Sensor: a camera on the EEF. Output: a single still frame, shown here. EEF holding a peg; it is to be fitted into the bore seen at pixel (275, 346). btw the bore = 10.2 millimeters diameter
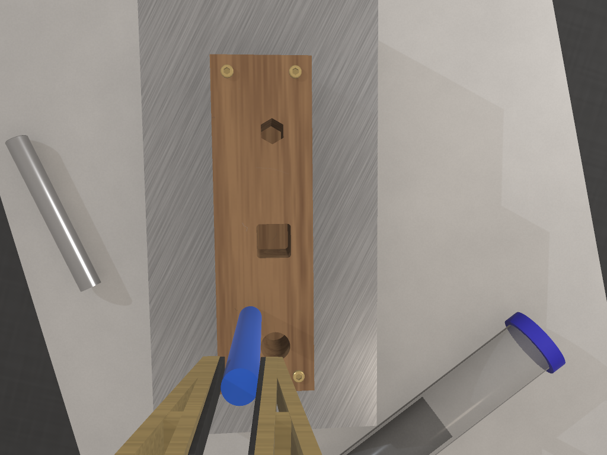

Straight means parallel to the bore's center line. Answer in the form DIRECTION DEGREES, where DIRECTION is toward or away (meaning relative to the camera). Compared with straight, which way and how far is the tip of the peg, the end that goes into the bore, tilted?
away 4
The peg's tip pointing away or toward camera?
away
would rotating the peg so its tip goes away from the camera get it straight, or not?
no
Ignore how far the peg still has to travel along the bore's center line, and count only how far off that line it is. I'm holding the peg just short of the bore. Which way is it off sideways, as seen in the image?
Left.
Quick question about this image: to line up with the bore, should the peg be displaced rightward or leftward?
It should be displaced rightward.
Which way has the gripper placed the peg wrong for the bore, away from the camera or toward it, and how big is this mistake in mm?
Toward the camera, 11 mm.
